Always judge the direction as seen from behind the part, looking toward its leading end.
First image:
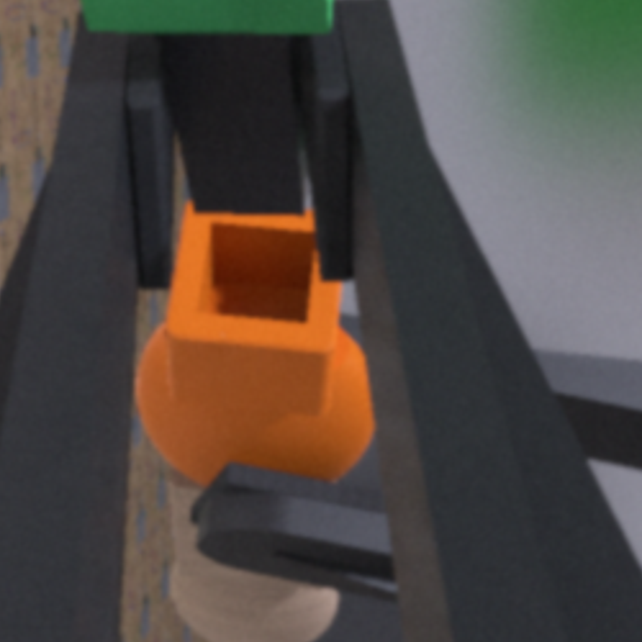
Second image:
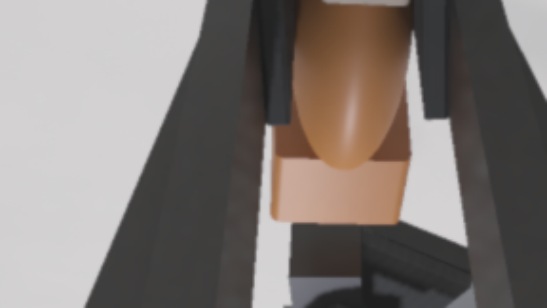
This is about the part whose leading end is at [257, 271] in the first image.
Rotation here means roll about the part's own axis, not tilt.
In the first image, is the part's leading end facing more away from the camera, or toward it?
toward
